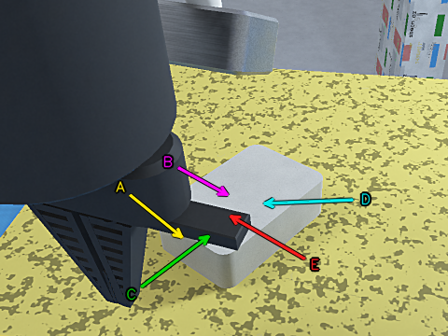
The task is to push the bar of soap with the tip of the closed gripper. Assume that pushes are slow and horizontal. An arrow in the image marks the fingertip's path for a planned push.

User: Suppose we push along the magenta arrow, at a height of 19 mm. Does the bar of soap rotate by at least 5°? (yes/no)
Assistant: no
